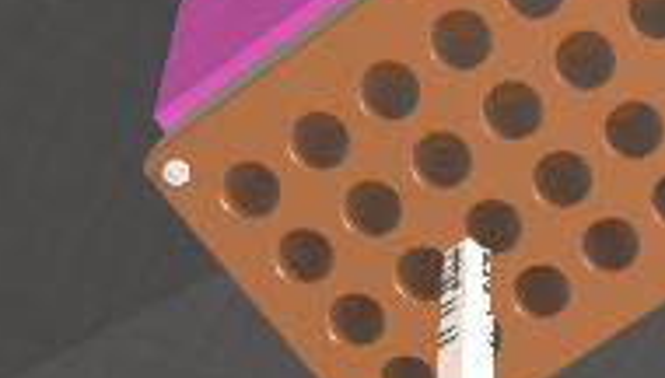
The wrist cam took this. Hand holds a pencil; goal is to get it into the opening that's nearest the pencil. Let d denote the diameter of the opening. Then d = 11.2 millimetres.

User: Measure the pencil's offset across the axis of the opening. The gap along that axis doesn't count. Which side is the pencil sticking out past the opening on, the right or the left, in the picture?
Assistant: right
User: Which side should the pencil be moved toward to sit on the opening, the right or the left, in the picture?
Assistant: left
